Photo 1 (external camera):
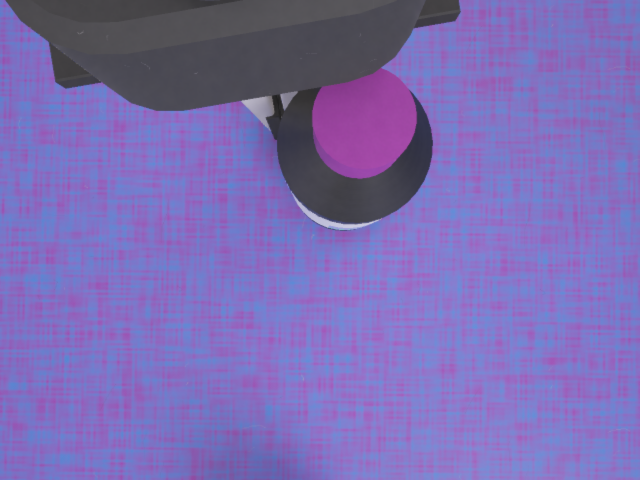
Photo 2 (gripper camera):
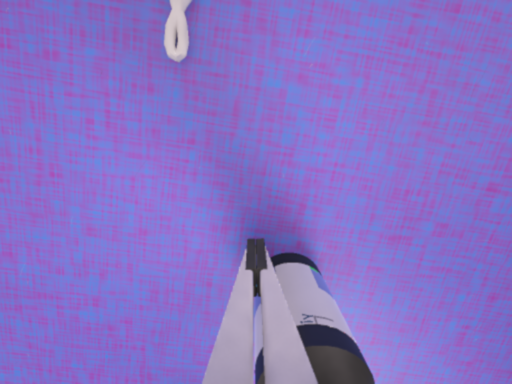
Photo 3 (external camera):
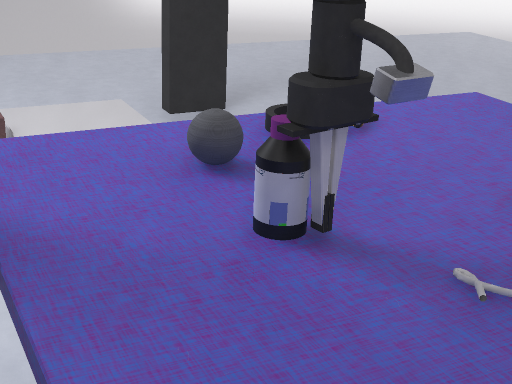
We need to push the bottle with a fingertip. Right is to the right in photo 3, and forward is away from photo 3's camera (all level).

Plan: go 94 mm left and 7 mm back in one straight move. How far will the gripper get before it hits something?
About 1 mm
